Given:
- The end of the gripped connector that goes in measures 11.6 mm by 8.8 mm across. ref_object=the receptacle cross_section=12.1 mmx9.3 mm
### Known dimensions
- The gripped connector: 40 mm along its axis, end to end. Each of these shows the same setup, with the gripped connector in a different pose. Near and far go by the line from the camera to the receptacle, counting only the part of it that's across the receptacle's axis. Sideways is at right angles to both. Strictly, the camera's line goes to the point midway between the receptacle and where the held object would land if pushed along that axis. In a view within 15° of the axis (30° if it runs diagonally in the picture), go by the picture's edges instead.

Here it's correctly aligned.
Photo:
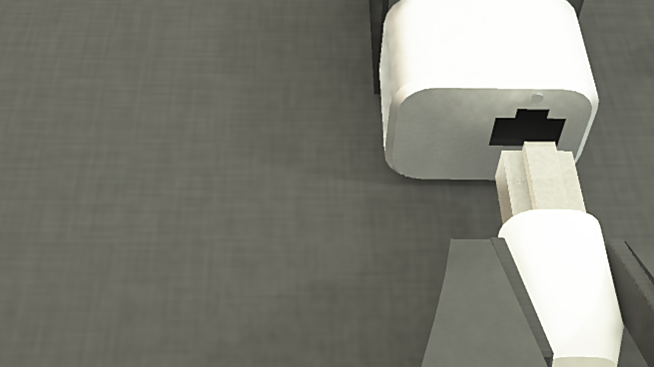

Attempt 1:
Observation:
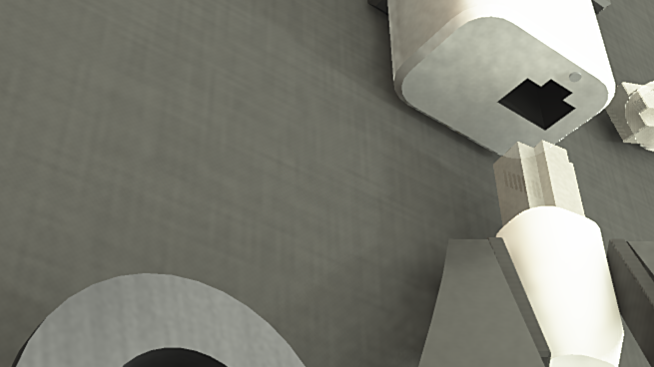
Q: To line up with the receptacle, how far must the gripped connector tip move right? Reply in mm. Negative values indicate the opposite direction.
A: +3

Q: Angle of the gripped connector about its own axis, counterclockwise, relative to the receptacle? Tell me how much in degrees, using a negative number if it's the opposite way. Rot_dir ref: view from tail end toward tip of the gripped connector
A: +8.2
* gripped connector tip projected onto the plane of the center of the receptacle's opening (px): [524, 118]
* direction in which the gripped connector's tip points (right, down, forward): [0.00, -0.78, 0.63]

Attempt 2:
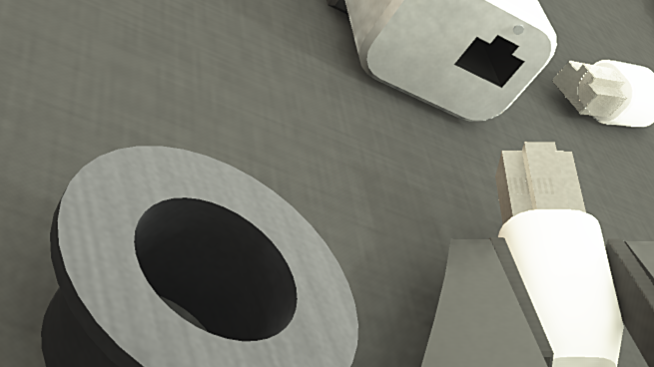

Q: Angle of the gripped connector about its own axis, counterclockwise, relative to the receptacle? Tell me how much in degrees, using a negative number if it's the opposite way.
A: +31.0
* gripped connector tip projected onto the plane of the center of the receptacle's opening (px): [489, 62]
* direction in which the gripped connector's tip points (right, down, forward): [0.00, -0.78, 0.63]

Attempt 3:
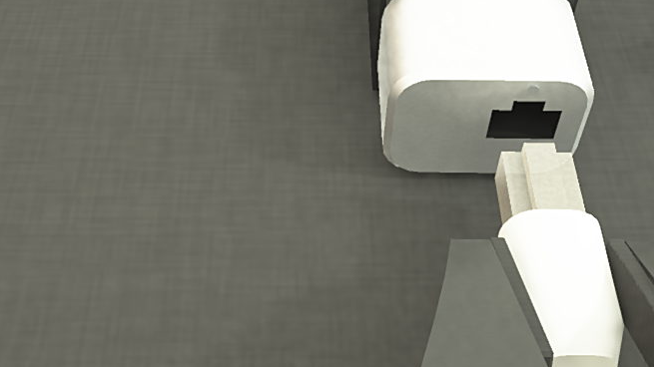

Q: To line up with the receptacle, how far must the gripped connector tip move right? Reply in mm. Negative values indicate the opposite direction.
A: 0

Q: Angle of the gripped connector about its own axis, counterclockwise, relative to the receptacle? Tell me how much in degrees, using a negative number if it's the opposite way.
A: 0.0
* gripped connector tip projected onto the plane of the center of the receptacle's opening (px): [524, 124]
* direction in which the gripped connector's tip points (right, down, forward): [0.00, -0.77, 0.64]

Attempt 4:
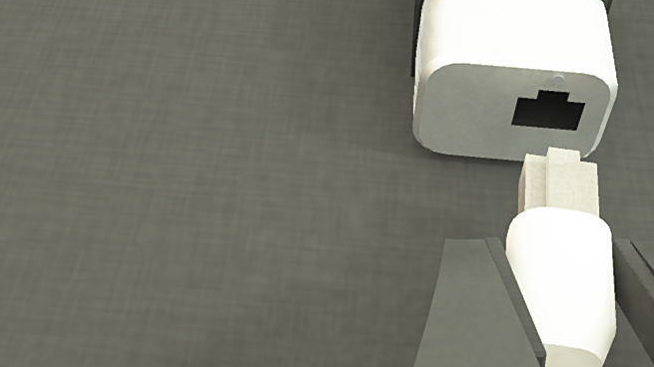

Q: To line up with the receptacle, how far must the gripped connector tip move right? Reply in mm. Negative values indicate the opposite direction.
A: -1

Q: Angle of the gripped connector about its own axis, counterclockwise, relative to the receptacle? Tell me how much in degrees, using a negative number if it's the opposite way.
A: 0.0
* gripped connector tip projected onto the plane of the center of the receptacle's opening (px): [551, 105]
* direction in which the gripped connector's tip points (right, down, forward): [0.18, -0.71, 0.68]

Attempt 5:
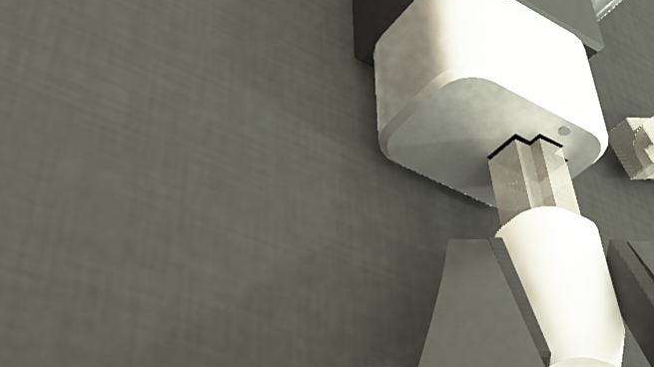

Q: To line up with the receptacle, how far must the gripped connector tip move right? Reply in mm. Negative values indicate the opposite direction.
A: 0

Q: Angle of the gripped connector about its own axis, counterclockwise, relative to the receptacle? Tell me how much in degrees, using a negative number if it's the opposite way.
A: +0.4
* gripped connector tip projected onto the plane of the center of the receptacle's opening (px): [526, 158]
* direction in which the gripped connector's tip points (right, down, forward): [-0.04, -0.80, 0.60]
